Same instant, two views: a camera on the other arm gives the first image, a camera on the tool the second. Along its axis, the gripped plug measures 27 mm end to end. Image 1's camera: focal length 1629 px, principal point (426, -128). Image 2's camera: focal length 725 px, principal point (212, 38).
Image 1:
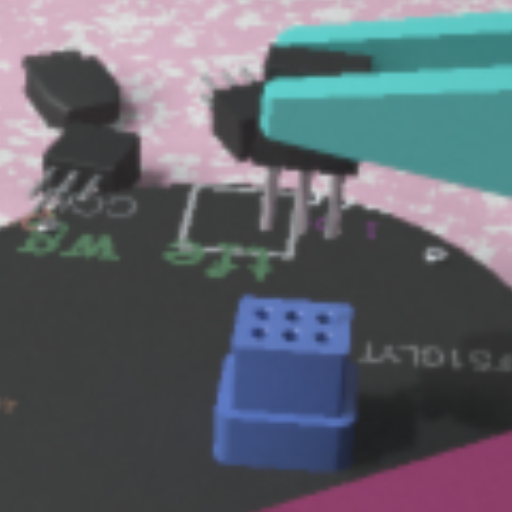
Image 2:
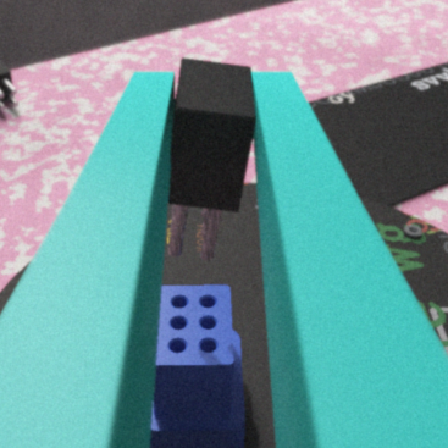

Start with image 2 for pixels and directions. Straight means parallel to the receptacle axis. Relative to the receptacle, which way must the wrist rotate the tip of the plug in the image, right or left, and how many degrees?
Right, 8 degrees
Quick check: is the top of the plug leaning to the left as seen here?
No.
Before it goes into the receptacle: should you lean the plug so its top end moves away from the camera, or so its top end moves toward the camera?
away
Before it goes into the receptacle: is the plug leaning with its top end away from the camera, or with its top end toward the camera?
toward
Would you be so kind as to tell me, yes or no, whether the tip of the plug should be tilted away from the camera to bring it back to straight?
No
